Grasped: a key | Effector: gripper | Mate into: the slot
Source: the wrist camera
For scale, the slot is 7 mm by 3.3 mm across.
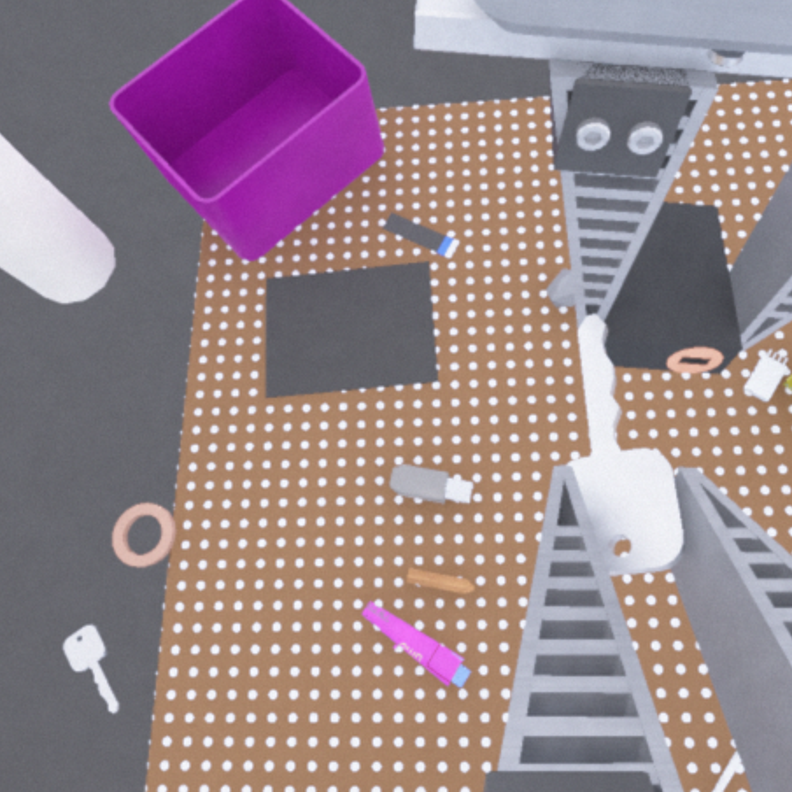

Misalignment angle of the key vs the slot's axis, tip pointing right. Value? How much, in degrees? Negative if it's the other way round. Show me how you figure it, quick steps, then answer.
Tip at [592, 318]
50 mm back along its center line: [623, 555]
If it were straight, that would be at [606, 554]
The difference has a component of 16.6 px right
At about 5.78 px/mm, that's 16.6 / 5.78 = 2.9 mm
Its tail end leans asin(2.9 / 50) = 3° that way, so its tip points left
=> -3

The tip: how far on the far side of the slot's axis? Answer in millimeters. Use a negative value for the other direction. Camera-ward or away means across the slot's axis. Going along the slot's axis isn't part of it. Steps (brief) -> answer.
Tip at [592, 318], slot at [694, 360]
Gap along the axis ≈ 0.9 mm
Pushed straight in, it lands at [592, 314]
Its miss has a component of 56.4 px toward the camera
Scale that way ≈ 2.27 px/mm
Offset = 56.4 / 2.27 = 24.8 mm
=> -24.8
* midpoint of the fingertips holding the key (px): [616, 502]
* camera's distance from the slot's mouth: 17.1 cm
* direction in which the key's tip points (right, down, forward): [0.00, -0.88, 0.47]
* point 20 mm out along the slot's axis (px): [705, 439]
